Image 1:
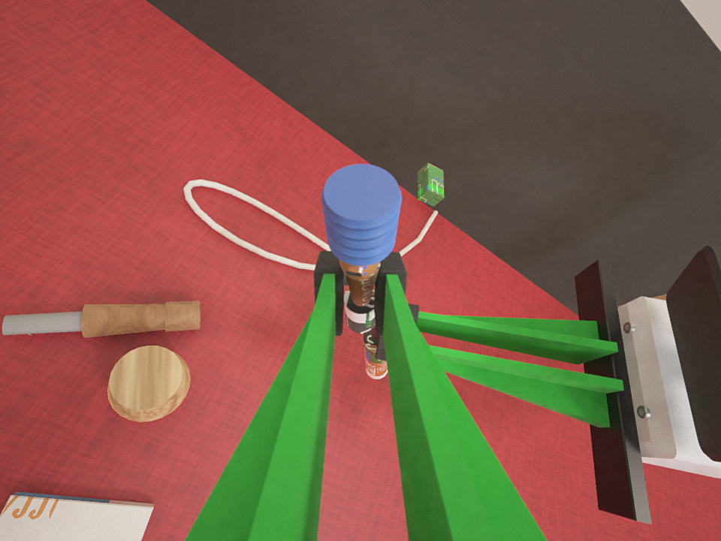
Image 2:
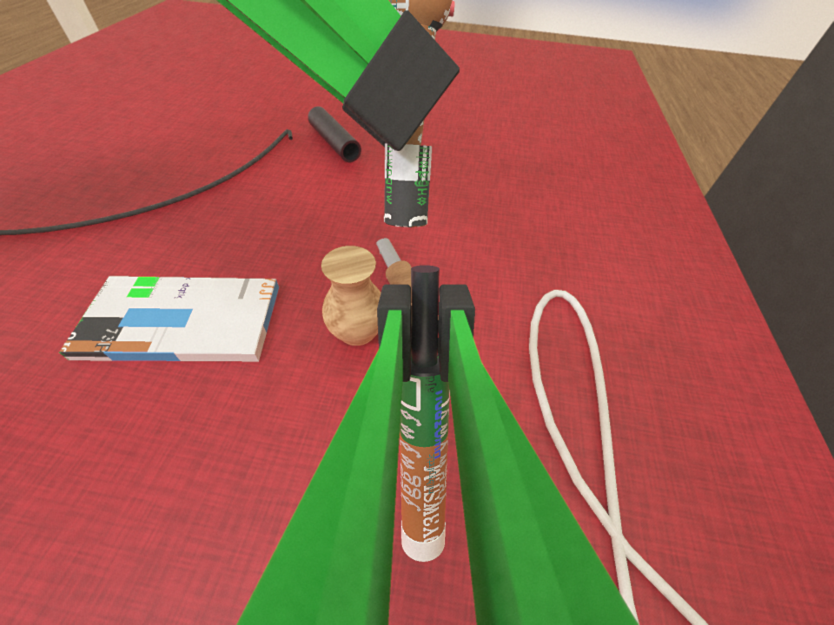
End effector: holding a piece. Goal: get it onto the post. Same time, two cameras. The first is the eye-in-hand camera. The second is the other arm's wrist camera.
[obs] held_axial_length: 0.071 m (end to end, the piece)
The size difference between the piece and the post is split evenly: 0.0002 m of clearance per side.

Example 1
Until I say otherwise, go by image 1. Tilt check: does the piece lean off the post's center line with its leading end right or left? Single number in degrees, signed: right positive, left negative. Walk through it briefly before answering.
Leading end at (361, 319)
50 mm back along its center line: (361, 248)
If it were straight, that would be at (356, 256)
The difference has a component of 5.1 px right
At about 3.83 px/mm, that's 5.1 / 3.83 = 1.3 mm
Its rear end leans asin(1.3 / 50) = 1° that way, so its leading end points left
Answer: -1

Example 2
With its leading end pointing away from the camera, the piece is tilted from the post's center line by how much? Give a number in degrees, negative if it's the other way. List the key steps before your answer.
Leading end at (361, 319)
50 mm back along its center line: (361, 248)
If it were straight, that would be at (356, 256)
The difference has a component of 7.8 px away from the camera
At about 3.31 px/mm, that's 7.8 / 3.31 = 2.4 mm
Its rear end leans asin(2.4 / 50) = 3° that way, so its leading end points toward the camera
Answer: -3

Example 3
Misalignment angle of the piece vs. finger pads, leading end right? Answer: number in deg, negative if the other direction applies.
1

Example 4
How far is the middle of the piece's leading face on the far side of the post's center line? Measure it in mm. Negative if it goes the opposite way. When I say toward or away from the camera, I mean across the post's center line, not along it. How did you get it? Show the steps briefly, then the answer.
Image 1: leading end at (361, 319), post at (380, 319)
Image 2: leading end at (405, 223), post at (425, 268)
Let g be the gap along the axis, d the offset away from image 1's camera, and s the offset to the right in image 1
s ≈ -7.8 mm
In image 1 it looks -0.8 mm out along the axis: 0.33 g + 0.94 d + 0.08 s = -0.8
In image 2 it looks 12.3 mm out along the axis: 0.97 g + 0.05 d - 0.25 s = 12.3
Solving: g = 10.9 mm, d = -4.0 mm
Answer: -4.0
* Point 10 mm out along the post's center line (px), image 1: (380, 310)
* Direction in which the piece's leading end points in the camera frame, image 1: [0.00, 0.49, 0.87]
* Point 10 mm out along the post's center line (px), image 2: (425, 231)
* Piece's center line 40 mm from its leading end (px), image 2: (412, 49)
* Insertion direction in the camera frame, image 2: [0.00, 0.93, 0.38]
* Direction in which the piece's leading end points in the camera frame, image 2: [-0.05, 0.92, 0.40]
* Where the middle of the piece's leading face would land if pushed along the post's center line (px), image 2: (406, 262)
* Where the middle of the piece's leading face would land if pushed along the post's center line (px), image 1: (361, 328)
